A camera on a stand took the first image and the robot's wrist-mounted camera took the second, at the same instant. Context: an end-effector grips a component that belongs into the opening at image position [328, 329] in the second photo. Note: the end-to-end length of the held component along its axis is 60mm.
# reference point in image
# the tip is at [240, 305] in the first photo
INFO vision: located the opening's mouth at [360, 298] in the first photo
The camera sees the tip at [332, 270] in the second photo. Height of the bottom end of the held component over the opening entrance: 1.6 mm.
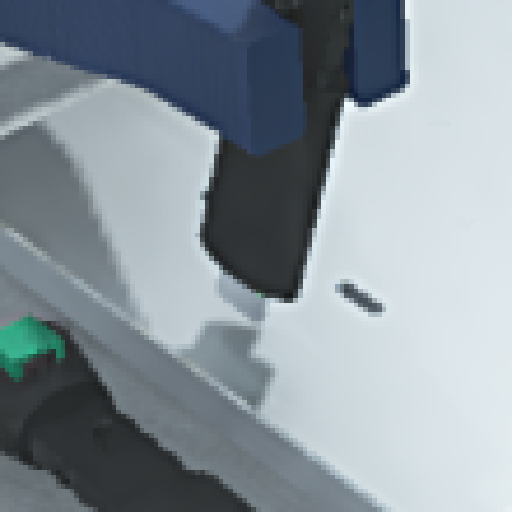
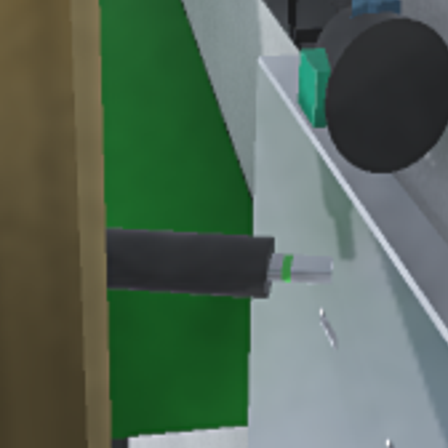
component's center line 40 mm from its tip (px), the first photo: [303, 14]
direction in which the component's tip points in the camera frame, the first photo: [-0.17, 0.73, 0.67]
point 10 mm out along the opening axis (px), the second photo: [237, 337]
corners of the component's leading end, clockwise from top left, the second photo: [333, 255], [332, 267], [331, 286], [331, 273]
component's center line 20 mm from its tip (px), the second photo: [136, 259]
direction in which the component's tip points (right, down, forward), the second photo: [0.98, 0.03, -0.20]
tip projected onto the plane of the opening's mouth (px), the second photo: [348, 269]
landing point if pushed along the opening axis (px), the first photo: [241, 319]
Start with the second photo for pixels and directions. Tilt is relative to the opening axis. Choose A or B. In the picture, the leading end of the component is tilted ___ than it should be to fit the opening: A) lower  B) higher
A
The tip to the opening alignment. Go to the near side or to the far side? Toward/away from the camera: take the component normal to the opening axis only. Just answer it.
far side
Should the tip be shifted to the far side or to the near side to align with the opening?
far side
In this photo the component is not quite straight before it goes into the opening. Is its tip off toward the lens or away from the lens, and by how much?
Toward the lens, 16°
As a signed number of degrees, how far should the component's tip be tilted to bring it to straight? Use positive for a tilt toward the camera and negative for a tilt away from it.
-16°
